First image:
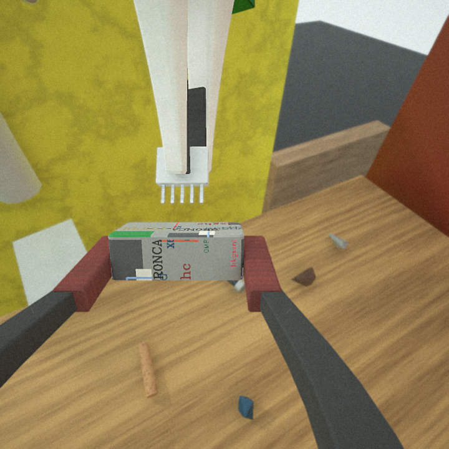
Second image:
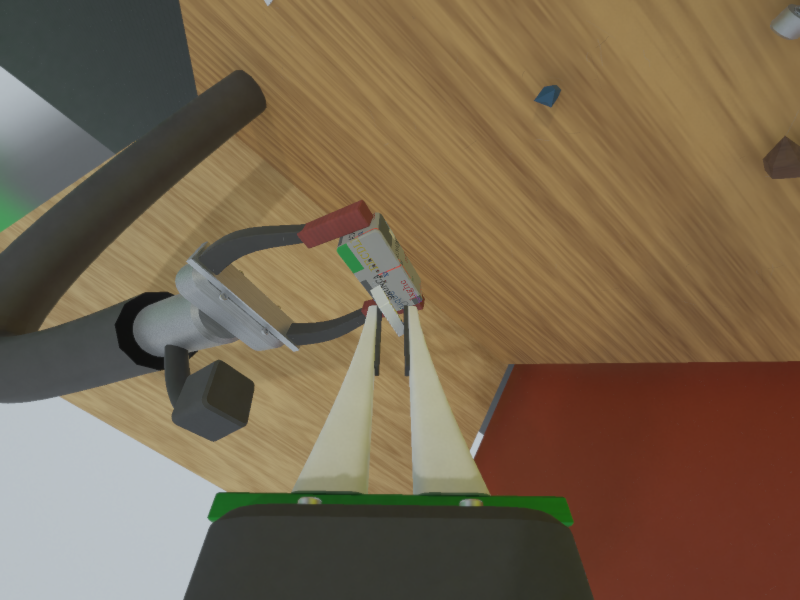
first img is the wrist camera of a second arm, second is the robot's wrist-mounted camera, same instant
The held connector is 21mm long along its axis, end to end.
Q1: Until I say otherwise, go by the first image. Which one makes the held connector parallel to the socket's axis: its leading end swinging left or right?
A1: right
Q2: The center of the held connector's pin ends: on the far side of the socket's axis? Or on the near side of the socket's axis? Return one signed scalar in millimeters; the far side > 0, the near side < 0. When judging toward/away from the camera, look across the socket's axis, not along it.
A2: -2
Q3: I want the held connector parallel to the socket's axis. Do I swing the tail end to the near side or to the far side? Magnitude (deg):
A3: near side, 20°
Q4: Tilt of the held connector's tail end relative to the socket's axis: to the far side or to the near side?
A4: far side
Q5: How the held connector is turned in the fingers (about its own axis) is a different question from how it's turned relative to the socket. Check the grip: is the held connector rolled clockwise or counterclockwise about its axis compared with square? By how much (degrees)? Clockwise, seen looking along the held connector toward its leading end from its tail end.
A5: counterclockwise, 27°
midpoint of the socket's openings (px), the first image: [169, 228]
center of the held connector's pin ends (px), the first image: [182, 203]
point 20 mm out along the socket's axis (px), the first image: [166, 173]
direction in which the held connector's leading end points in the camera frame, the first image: [0.00, 0.99, -0.15]
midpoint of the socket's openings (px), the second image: [377, 271]
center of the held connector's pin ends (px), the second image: [380, 294]
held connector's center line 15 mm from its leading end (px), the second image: [390, 312]
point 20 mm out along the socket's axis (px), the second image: [375, 301]
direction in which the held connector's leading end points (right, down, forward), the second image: [-0.30, -0.52, 0.80]
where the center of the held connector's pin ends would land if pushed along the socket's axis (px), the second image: [381, 280]
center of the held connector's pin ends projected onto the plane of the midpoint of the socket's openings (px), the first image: [183, 228]
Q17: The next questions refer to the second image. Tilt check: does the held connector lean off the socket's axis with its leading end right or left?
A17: left
